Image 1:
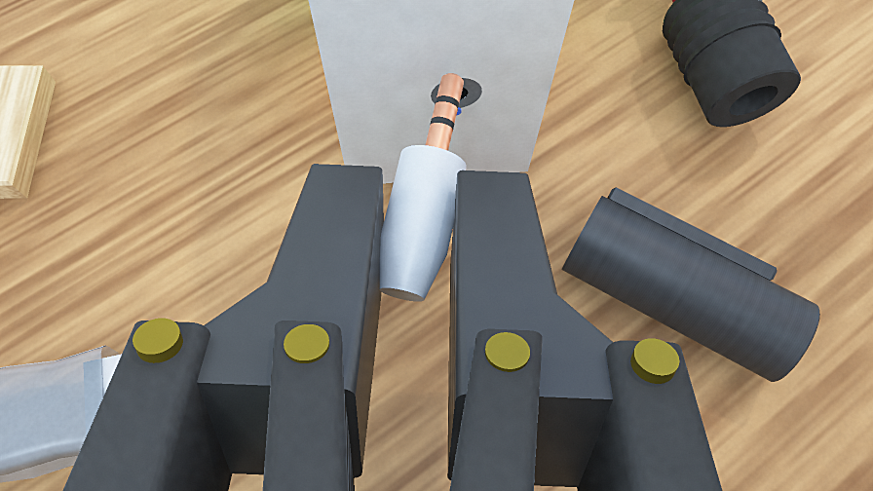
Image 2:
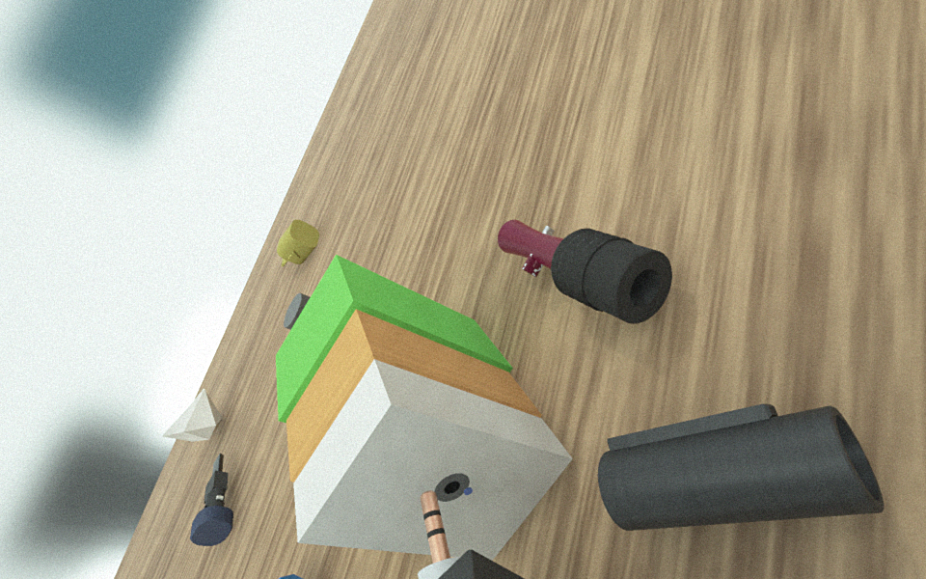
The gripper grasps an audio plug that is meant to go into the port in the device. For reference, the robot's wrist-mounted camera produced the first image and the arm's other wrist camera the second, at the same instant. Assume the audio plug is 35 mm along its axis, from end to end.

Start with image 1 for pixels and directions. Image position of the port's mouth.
(456, 93)

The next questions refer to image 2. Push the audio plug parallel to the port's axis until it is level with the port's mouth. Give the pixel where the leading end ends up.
(424, 485)

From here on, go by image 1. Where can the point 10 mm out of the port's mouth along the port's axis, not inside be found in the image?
(463, 146)

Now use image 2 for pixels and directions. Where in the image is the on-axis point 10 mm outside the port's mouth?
(469, 526)

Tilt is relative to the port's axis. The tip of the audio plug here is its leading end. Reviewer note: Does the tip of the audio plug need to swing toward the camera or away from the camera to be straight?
The tip needs to swing 17° away from the camera.

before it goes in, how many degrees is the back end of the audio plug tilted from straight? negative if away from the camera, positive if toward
-17°

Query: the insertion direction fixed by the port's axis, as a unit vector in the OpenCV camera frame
[-0.37, -0.43, 0.83]

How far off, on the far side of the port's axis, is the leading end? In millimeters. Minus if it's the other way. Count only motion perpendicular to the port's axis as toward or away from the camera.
-5

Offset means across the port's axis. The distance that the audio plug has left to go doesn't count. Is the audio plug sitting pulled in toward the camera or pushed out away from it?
Pulled in toward the camera, 5 mm.

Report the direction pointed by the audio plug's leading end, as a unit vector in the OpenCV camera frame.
[-0.27, -0.70, 0.66]

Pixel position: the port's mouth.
(452, 487)

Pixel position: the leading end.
(427, 493)

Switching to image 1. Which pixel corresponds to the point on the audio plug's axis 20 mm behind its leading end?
(424, 198)

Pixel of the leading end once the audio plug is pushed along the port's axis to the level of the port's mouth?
(451, 67)

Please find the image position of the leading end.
(453, 77)

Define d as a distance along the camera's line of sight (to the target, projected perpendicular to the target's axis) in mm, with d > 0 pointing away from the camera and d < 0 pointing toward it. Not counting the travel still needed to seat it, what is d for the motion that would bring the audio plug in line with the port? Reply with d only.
7

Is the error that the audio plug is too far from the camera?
No
